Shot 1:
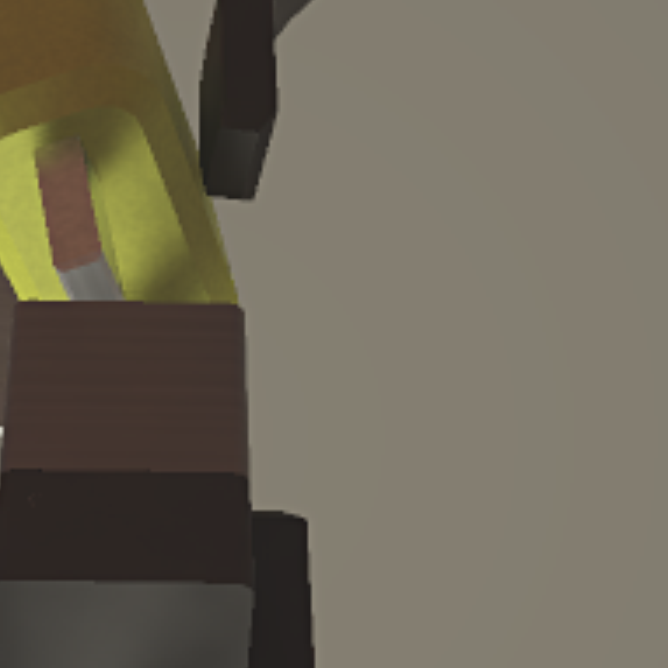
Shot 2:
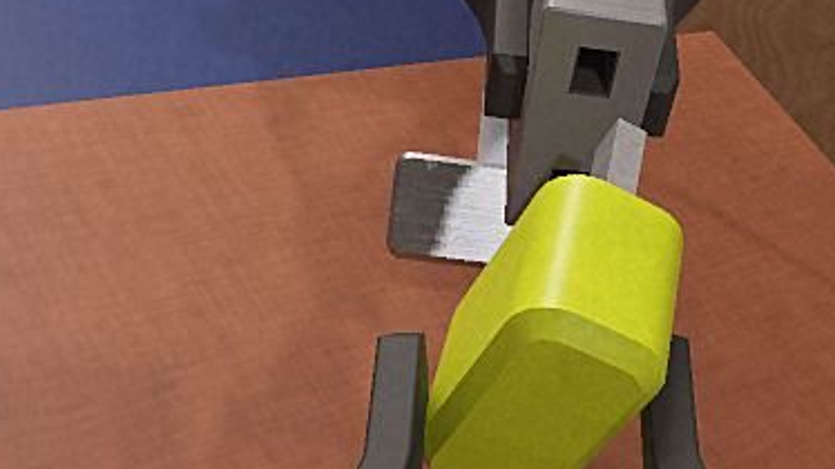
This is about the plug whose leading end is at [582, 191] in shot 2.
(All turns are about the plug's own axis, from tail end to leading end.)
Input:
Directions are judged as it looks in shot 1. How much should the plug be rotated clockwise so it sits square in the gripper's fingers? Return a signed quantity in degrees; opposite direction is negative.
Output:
+26

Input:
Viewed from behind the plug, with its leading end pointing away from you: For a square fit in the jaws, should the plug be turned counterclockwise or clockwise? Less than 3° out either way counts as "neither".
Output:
Counterclockwise

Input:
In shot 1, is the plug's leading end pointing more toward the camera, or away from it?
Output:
Toward

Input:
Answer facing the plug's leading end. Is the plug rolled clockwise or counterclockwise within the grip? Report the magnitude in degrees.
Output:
Counterclockwise, 26°
